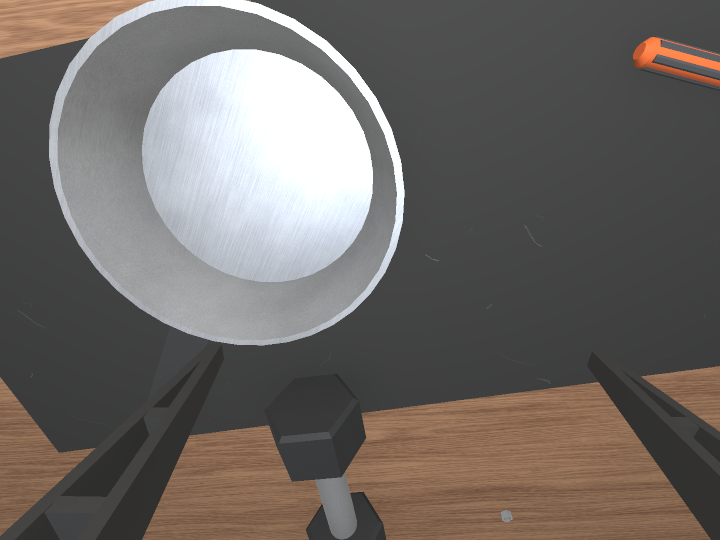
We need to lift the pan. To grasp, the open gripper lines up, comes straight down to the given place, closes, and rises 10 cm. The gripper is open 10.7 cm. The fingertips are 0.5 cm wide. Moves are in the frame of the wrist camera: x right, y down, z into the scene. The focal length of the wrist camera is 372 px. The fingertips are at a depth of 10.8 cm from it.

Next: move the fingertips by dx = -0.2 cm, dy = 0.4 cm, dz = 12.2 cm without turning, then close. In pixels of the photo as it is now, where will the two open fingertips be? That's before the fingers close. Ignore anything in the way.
(292, 315) and (465, 318)

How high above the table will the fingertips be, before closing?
3.1 cm

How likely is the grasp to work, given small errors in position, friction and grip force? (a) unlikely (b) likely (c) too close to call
a

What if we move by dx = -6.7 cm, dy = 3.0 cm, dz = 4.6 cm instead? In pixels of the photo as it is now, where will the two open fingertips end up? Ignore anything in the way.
(101, 401) and (359, 405)

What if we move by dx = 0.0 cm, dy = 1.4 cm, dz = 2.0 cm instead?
(244, 379) and (553, 385)

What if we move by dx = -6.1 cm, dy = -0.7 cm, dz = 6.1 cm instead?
(137, 307) and (372, 312)

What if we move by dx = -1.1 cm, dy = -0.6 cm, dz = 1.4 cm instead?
(203, 325) and (528, 331)
